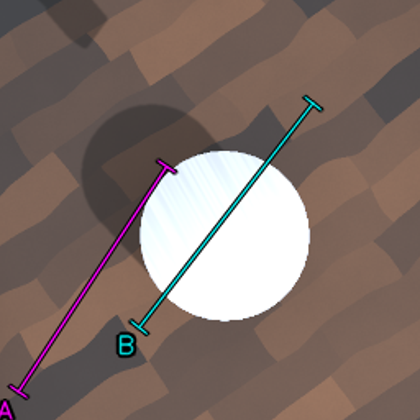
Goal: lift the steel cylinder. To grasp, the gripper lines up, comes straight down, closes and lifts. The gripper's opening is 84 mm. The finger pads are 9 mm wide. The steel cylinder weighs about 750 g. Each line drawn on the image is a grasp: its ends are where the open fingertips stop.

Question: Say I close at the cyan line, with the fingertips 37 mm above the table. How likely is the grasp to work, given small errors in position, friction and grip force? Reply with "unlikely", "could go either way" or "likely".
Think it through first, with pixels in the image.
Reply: Open fingertips: (139, 327) and (312, 103)
Way in: clear.
The fingers overlap it by 23 mm from their tips.
Width at the pads: 45 mm
Once gripped, the pads press on it head-on.
Weight: about 750 g
Center of mass: (217, 238), 2 mm horizontally from the middle of where it's gripped
The pads can hold that.
Answer: likely
